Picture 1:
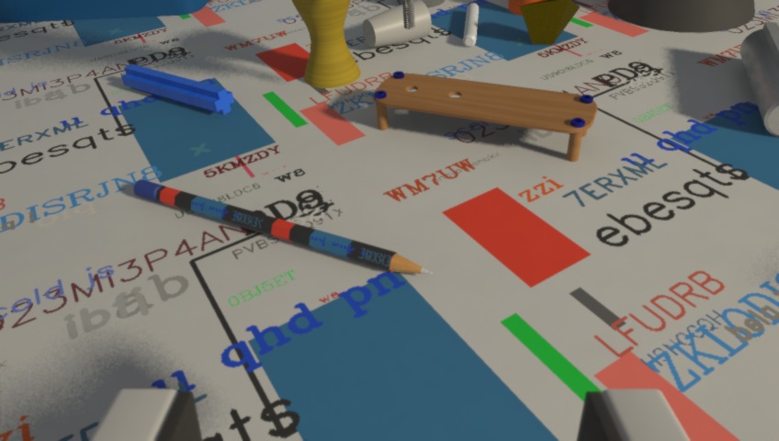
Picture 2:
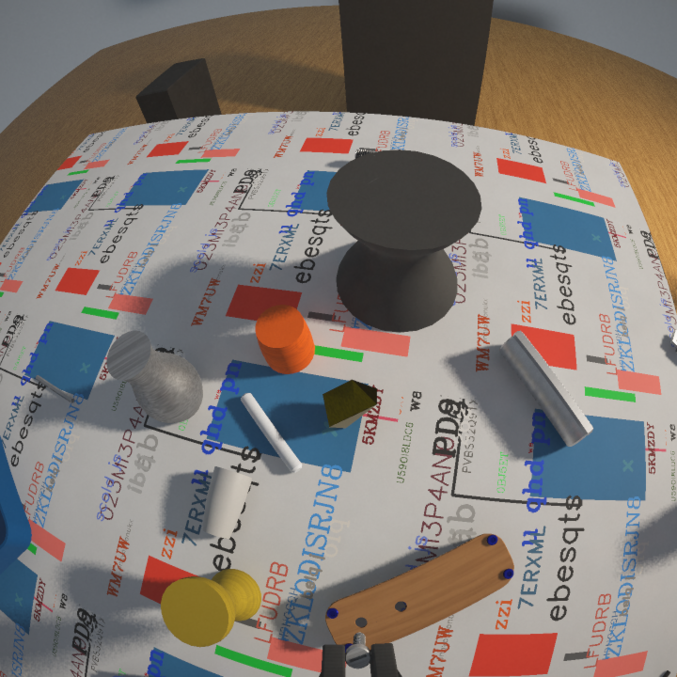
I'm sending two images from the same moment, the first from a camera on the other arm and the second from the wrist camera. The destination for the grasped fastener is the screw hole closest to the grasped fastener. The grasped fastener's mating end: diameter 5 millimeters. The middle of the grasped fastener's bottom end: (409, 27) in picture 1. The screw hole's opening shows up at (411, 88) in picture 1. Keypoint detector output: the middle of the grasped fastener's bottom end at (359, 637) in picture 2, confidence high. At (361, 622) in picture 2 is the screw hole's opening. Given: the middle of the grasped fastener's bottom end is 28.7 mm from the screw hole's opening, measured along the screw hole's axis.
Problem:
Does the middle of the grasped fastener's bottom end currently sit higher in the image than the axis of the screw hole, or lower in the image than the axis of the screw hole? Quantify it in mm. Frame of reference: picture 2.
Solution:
higher, 0.7 mm
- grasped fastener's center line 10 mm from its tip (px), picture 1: (408, 4)
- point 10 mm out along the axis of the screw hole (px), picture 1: (410, 68)
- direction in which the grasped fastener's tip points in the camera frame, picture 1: [0.07, 0.77, 0.63]
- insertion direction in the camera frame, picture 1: [0.07, 0.78, 0.63]
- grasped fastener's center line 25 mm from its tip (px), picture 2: (358, 656)
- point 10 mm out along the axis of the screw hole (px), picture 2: (360, 627)
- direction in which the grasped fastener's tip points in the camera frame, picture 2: [0.07, 0.46, 0.88]
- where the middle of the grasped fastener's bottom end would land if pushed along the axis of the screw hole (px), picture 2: (360, 621)
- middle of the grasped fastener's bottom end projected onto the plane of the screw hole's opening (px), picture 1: (412, 87)
